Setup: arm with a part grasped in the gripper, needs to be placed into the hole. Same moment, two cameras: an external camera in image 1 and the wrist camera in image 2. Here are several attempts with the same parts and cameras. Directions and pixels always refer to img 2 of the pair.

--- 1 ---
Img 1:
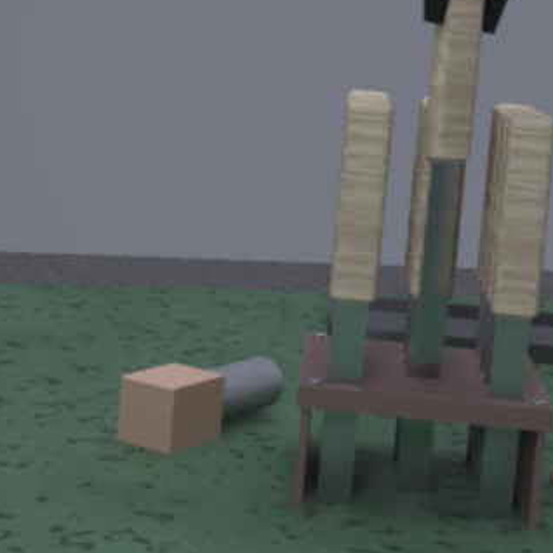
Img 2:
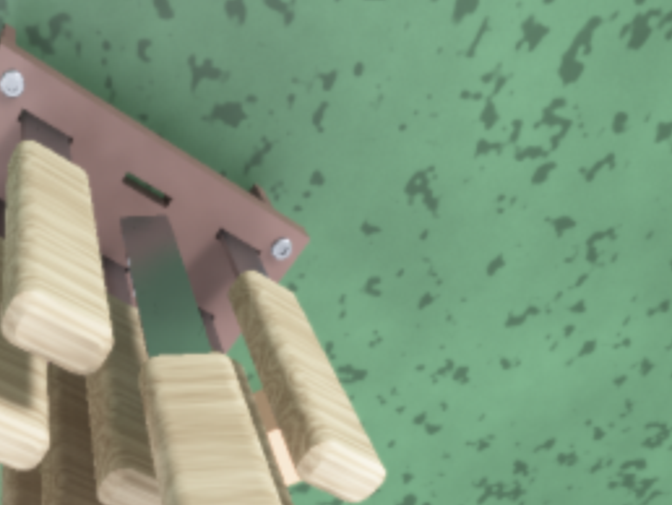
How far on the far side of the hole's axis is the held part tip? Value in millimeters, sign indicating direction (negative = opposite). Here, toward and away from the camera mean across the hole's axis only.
+2
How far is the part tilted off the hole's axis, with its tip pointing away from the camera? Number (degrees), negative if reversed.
0
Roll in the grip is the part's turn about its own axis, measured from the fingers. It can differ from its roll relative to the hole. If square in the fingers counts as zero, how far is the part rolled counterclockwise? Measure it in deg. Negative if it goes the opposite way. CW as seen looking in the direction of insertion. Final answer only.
0
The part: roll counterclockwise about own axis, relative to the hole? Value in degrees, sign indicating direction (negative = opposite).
+31

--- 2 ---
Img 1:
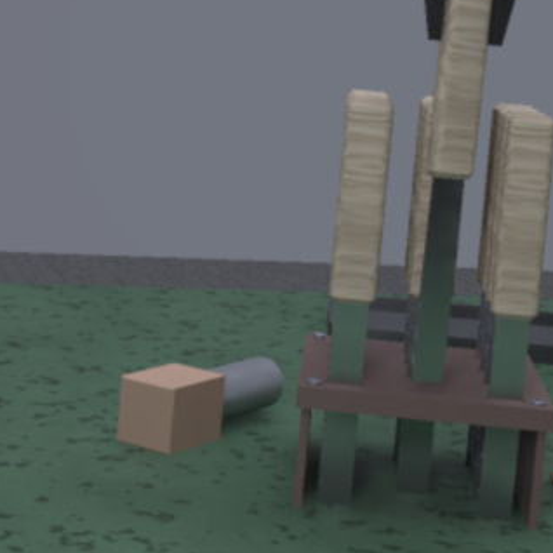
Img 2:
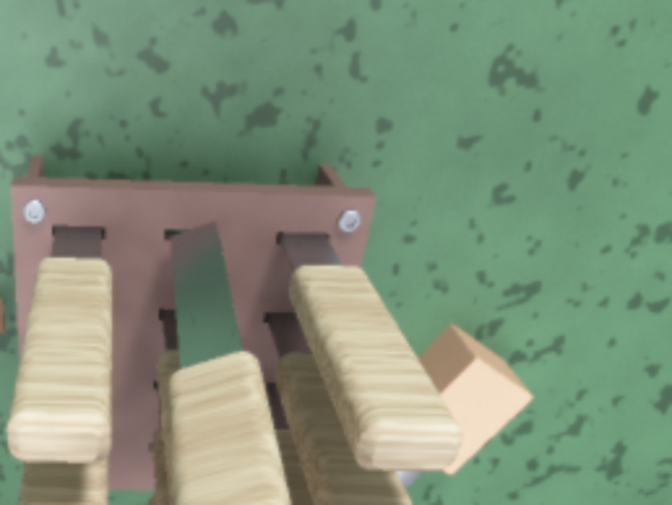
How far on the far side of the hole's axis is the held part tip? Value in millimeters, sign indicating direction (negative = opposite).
-2
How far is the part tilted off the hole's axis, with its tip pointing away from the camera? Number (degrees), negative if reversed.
-2
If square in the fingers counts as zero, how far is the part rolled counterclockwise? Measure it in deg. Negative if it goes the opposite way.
+19
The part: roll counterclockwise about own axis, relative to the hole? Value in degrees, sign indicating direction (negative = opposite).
+21

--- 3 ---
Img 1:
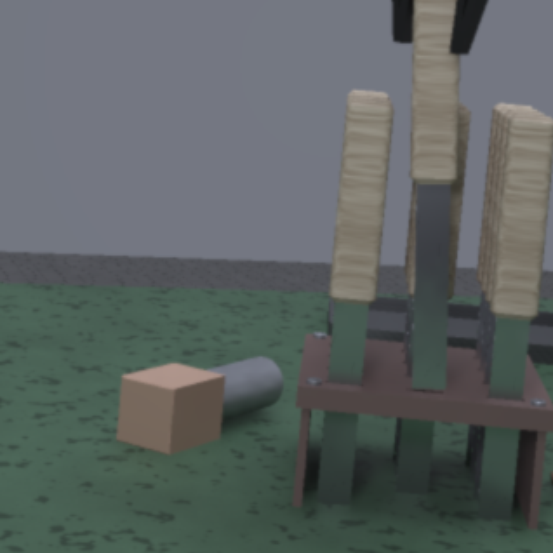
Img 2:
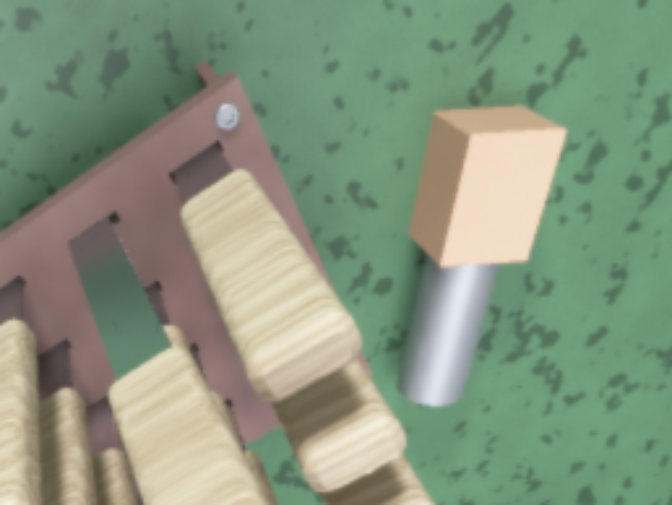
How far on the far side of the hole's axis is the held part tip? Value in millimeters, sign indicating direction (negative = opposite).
-1
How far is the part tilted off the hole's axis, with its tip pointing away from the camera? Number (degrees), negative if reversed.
-2
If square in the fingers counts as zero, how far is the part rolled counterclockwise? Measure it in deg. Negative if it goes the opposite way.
+30
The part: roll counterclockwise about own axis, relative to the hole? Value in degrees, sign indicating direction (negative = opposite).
-1
